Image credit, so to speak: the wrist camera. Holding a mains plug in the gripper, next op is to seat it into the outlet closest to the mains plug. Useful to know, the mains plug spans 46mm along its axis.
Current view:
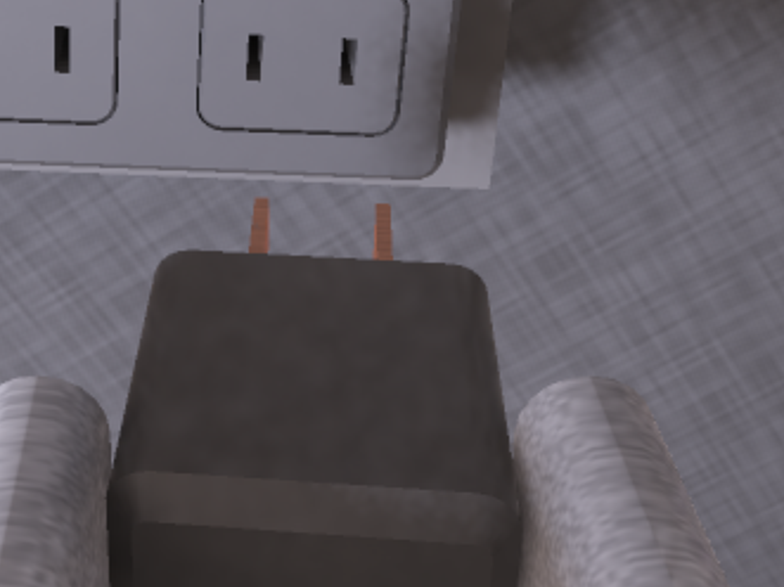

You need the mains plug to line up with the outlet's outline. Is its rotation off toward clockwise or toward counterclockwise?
It's off toward counterclockwise.

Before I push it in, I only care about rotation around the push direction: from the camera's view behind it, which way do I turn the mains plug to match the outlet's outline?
Clockwise

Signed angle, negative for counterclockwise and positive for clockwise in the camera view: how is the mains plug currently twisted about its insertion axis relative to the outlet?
-3°

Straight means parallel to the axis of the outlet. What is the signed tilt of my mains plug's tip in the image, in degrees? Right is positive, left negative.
5°

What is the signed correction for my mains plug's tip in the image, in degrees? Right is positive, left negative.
-5°

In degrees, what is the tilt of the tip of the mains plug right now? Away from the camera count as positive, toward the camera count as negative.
-3°

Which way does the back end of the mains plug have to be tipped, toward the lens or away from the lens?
Toward the lens

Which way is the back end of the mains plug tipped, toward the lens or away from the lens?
Away from the lens
